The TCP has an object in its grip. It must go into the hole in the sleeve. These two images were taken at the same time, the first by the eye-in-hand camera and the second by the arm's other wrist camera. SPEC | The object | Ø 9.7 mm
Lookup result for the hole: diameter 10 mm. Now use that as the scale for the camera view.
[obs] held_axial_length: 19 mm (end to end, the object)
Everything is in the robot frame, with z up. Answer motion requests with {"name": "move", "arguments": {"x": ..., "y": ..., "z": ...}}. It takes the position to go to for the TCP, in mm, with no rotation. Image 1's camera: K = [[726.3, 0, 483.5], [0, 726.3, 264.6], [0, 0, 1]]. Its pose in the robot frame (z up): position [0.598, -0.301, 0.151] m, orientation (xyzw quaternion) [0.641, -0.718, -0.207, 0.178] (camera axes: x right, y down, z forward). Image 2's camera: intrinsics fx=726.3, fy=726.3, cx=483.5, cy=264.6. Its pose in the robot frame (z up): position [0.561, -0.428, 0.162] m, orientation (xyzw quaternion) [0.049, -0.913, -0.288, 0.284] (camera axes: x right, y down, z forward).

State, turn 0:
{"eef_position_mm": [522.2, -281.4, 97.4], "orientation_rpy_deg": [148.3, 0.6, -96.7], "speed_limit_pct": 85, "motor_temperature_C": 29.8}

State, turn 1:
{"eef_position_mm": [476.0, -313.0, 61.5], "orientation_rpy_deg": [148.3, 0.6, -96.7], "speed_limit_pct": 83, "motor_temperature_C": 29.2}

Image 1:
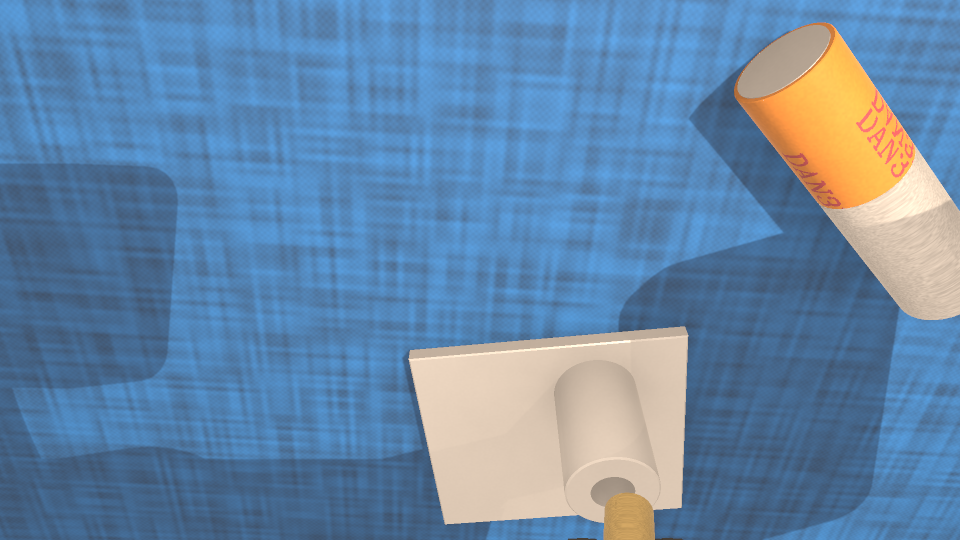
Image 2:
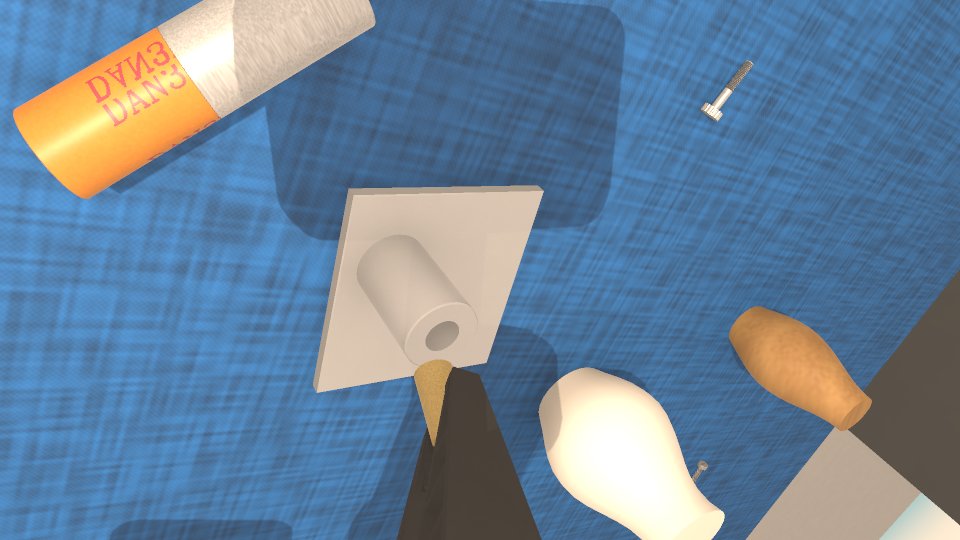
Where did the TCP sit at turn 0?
[522.2, -281.4, 97.4]
